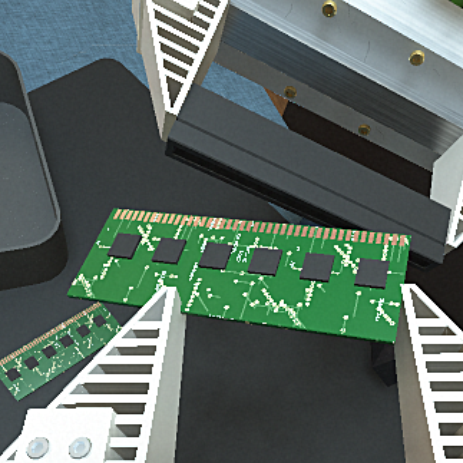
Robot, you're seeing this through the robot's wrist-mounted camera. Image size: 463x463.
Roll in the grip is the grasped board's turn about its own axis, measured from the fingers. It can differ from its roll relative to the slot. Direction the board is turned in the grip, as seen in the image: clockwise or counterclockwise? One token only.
counterclockwise
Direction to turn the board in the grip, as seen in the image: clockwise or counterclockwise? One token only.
clockwise
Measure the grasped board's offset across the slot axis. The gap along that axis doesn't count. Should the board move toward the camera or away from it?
away
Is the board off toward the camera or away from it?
toward
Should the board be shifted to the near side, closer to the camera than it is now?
No
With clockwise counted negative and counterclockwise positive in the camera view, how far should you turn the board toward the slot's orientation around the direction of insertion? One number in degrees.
-29°
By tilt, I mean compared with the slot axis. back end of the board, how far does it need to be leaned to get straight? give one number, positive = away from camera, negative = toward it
+6°
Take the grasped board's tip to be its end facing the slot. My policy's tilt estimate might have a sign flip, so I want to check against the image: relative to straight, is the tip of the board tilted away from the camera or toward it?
The tip is tilted away from the camera.
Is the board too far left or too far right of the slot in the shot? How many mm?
Left, 15.4 mm
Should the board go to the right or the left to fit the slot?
It should go to the right.
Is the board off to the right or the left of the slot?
It's off to the left.
